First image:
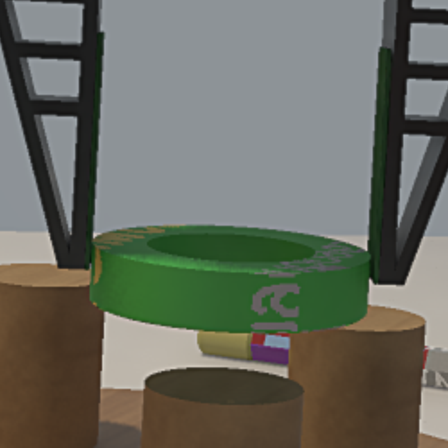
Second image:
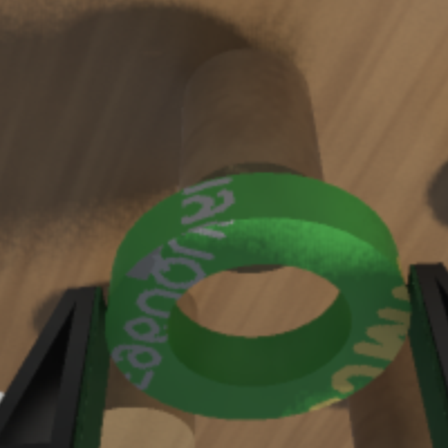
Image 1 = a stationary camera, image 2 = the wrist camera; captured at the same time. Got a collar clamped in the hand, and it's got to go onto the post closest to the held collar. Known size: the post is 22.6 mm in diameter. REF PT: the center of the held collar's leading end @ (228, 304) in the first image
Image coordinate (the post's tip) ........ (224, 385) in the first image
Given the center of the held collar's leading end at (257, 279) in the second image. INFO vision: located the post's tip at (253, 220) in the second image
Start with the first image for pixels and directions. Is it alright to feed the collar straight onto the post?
Yes. It's lined up and straight, so push it straight on.
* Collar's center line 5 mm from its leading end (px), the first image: (230, 269)
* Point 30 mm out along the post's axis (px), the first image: (236, 174)
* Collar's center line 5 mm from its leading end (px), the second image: (258, 309)
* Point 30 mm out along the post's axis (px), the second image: (262, 402)
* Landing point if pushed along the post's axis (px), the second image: (254, 219)
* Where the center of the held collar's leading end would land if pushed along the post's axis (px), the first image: (223, 385)

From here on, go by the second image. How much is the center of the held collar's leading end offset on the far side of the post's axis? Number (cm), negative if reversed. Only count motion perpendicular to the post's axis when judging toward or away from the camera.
0.0
